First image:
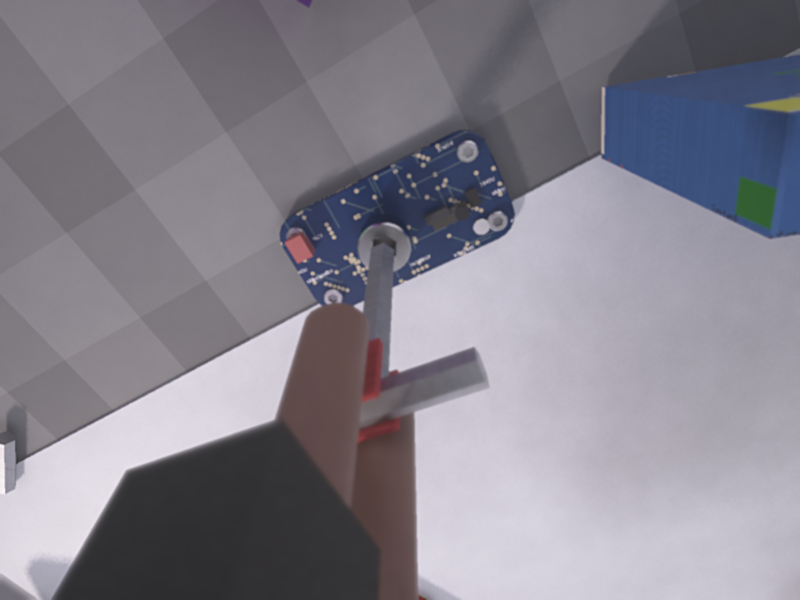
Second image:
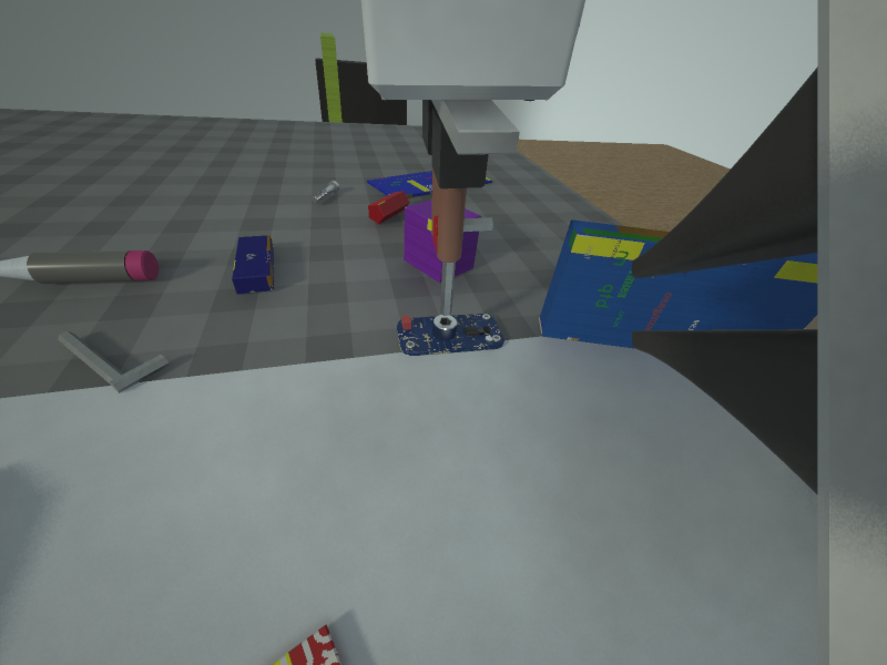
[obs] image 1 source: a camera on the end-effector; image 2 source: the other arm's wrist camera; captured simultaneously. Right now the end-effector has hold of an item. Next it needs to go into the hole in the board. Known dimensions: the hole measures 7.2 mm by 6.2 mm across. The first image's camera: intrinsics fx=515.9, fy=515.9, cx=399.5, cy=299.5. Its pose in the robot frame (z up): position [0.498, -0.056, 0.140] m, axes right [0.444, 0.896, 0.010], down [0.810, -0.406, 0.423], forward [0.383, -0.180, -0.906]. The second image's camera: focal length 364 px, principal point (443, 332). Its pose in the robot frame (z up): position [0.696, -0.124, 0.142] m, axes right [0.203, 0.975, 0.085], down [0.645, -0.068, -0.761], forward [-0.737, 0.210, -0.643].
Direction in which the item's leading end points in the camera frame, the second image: [-0.04, 0.70, 0.72]
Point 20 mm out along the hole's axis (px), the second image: (448, 292)
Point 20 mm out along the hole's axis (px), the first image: (382, 278)
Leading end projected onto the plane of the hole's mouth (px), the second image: (445, 320)
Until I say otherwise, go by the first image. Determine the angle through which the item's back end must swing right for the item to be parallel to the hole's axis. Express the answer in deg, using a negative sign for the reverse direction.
1
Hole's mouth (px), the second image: (445, 321)
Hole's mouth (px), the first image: (384, 249)
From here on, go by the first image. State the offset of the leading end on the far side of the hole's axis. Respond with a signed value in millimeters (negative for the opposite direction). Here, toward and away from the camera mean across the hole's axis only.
-0.7
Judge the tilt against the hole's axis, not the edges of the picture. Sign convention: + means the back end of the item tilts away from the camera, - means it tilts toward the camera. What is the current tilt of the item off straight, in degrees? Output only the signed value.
+6
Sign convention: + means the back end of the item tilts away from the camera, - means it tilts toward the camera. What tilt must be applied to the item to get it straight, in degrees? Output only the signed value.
-6
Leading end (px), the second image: (445, 312)
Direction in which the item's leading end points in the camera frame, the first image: [0.01, -0.52, 0.86]
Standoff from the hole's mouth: 5.8 mm
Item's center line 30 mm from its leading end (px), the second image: (448, 269)
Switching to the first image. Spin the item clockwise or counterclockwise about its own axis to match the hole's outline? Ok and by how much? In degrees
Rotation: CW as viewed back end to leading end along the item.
Counterclockwise, 3 degrees
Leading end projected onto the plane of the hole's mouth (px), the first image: (382, 246)
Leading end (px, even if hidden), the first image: (382, 254)
